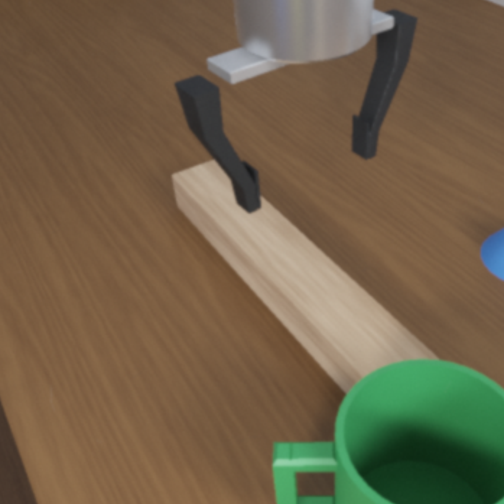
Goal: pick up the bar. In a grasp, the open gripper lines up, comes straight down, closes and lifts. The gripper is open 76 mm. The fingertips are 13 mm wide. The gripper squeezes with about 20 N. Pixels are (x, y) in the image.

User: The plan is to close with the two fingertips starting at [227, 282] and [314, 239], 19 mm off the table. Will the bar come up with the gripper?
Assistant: Yes.
